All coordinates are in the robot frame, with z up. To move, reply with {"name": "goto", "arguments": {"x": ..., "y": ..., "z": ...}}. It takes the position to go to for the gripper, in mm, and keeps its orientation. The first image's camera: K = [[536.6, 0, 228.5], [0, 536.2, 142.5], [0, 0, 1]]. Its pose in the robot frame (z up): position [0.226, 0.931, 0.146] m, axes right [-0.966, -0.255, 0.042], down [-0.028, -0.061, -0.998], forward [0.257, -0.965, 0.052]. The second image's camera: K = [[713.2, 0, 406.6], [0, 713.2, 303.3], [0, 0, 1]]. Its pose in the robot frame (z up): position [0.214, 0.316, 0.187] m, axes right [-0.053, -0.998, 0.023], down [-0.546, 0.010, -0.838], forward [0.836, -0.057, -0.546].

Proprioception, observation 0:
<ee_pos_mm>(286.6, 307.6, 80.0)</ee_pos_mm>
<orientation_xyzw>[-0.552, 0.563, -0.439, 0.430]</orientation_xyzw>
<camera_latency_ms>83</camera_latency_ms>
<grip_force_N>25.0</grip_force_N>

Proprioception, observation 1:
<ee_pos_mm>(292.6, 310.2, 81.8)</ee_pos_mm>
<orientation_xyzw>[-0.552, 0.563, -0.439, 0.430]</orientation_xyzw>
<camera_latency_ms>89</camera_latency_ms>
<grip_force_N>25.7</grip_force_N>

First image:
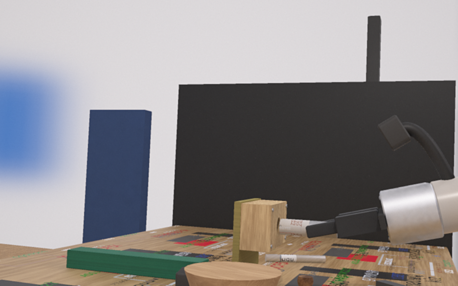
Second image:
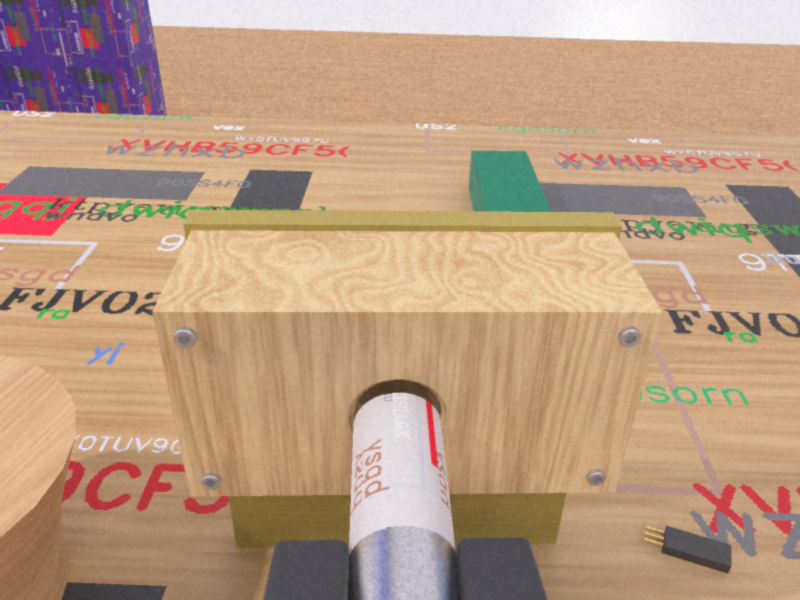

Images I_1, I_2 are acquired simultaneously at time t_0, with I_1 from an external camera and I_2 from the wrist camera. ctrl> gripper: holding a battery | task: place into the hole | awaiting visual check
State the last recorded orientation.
[-0.552, 0.563, -0.439, 0.430]

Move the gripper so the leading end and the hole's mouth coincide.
{"name": "goto", "arguments": {"x": 294.9, "y": 310.0, "z": 81.7}}

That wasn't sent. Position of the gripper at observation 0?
(286.6, 307.6, 80.0)
